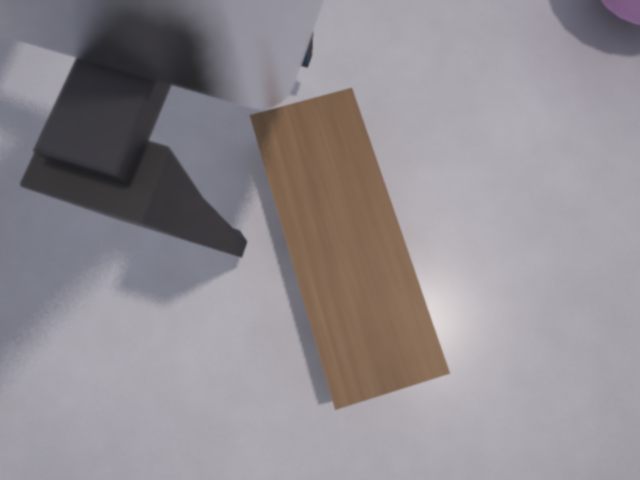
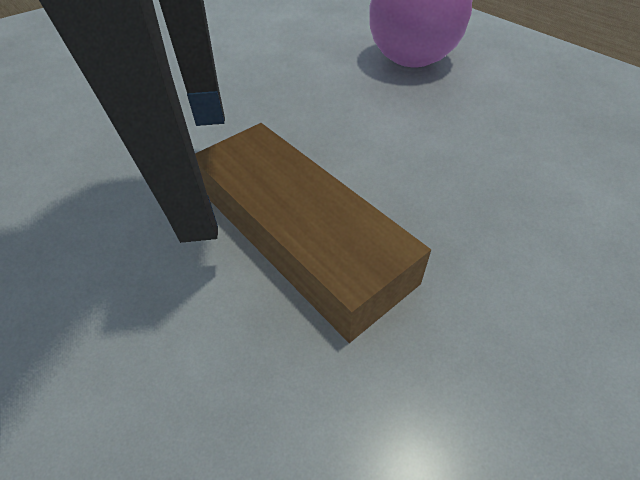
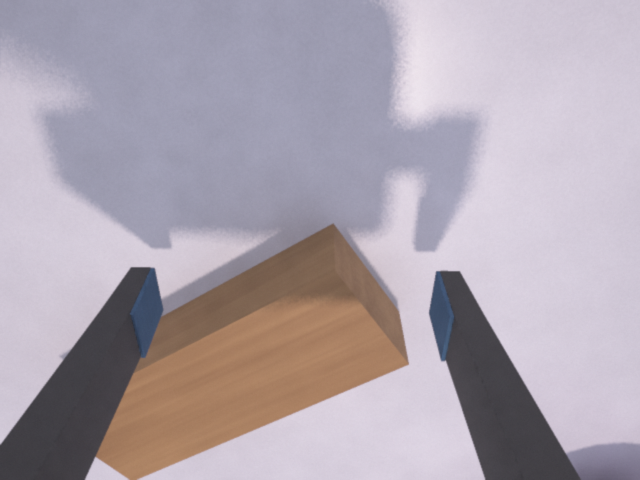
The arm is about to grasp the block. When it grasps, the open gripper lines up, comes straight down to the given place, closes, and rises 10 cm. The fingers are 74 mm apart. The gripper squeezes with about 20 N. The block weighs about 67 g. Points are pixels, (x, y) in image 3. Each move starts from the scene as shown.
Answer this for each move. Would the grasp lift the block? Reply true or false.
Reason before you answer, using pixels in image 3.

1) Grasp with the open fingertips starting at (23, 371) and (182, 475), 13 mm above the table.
Way in: clear.
The fingers overlap it by 10 mm from their tips.
Width at the pads: 41 mm
Once gripped, the pads press on it head-on.
Weight: about 67 g
Center of mass: (222, 365), 54 mm horizontally from the middle of where it's gripped
The pads can hold that.
Answer: true

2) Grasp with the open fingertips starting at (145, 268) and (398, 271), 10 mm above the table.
Way in: clear.
The fingers overlap it by 13 mm from their tips.
They meet a corner or a slope.
That's too steep for friction to hold.
Answer: false

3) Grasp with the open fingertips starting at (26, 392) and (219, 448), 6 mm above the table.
Way in: clear.
The fingers overlap it by 17 mm from their tips.
They meet a corner or a slope.
That's too steep for friction to hold.
Answer: false

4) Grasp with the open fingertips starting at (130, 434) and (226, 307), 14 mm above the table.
Way in: a finger hits the block at (140, 465).
Answer: false

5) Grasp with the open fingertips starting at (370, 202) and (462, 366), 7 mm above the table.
Way in: clear.
Between the pads: nothing. They close 3 mm to the side of it.
Answer: false
